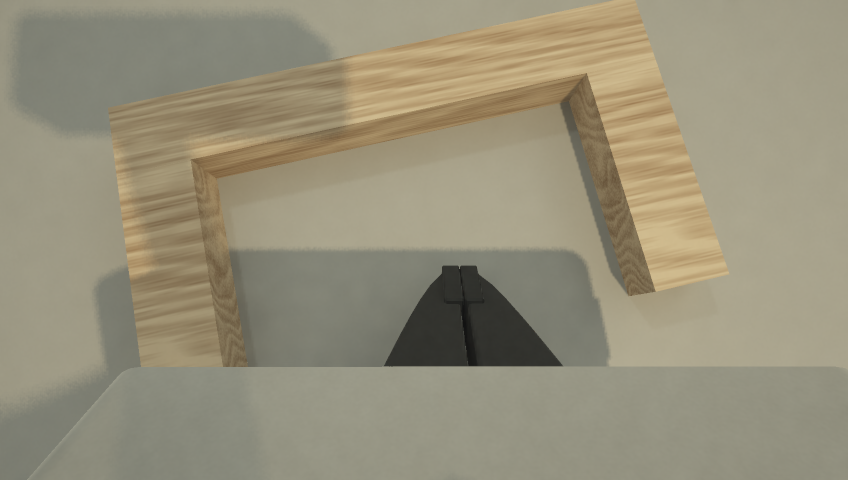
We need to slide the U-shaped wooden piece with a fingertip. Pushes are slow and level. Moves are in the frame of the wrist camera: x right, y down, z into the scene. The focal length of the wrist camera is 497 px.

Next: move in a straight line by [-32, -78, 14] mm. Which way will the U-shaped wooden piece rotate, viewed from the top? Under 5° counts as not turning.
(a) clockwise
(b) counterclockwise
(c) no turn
c
